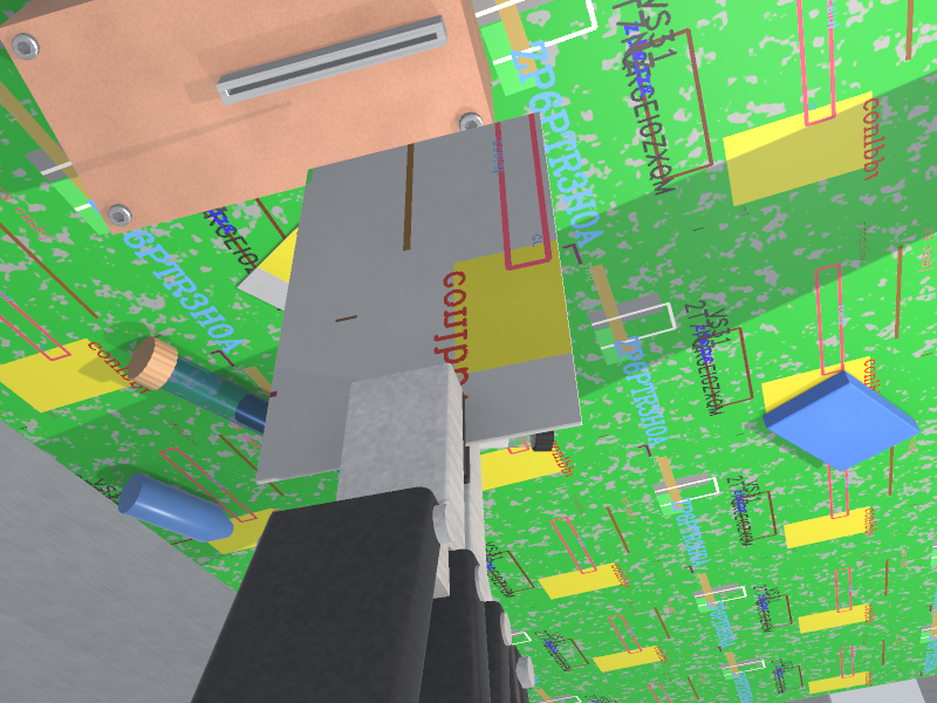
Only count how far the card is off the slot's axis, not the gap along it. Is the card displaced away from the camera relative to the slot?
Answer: Yes
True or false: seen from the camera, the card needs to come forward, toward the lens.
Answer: True
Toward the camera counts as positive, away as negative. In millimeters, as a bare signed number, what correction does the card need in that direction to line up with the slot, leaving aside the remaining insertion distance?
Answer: 1.0
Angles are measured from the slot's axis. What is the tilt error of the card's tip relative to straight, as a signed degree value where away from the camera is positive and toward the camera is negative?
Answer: -10°
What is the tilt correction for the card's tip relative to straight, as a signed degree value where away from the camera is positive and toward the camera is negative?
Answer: +10°
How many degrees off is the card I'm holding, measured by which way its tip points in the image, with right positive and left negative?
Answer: -3°
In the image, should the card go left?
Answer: Yes
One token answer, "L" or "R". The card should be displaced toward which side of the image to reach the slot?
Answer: L
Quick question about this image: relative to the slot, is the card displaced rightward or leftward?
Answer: It's displaced rightward.
